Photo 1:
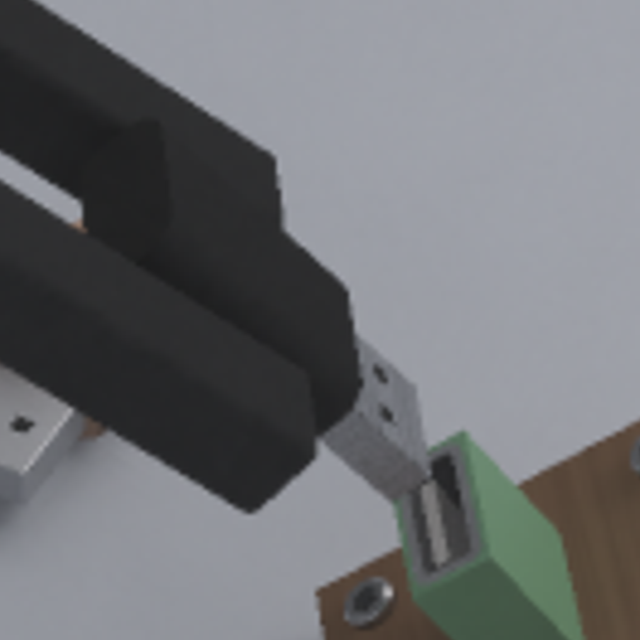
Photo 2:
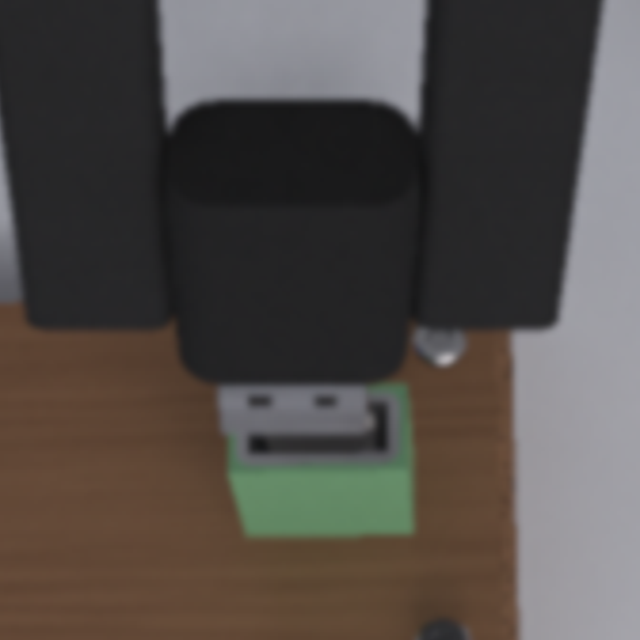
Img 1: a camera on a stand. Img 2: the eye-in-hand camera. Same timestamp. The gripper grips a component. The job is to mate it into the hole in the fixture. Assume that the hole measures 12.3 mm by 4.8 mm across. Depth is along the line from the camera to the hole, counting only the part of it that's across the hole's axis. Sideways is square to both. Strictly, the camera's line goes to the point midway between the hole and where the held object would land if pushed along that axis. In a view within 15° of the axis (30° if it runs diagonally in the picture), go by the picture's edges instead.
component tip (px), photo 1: x=404, y=445
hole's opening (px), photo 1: x=438, y=513
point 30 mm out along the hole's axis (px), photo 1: x=254, y=317
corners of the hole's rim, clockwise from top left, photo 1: x=404, y=475, x=451, y=450, x=472, y=552, x=425, y=577
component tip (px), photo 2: x=292, y=411
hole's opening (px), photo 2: x=318, y=428
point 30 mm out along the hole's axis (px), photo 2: x=291, y=280
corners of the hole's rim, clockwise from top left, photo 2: x=248, y=404, x=389, y=401, x=389, y=453, x=247, y=455
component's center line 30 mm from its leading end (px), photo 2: x=292, y=208
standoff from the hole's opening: 10.4 mm
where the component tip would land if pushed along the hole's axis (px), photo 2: x=301, y=456
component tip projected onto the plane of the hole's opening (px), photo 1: x=466, y=511
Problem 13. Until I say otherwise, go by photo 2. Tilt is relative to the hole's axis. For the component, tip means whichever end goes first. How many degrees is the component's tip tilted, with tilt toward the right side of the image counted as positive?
-6°
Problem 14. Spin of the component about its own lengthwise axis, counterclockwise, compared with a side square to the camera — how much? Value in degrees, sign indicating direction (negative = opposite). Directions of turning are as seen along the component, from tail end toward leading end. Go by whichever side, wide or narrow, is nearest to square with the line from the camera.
0
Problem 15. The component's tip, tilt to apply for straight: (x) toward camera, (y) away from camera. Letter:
y
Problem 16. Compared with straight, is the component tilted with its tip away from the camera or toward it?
It's tilted with its tip toward the camera.
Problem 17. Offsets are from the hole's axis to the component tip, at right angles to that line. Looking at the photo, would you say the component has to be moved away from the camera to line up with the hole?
Yes
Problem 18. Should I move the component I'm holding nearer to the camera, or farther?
I should move it farther.
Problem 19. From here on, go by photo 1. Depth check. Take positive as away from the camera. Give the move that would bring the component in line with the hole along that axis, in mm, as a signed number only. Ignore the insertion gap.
+2.3
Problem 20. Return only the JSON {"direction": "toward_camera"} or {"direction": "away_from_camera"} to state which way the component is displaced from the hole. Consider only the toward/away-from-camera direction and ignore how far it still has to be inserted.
{"direction": "toward_camera"}
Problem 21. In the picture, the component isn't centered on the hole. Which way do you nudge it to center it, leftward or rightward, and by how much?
Leftward, 1.9 mm
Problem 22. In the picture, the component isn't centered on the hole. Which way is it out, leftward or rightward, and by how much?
Rightward, 1.9 mm
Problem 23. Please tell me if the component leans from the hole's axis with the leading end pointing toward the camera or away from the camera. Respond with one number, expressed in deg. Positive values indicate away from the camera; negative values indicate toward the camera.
-7
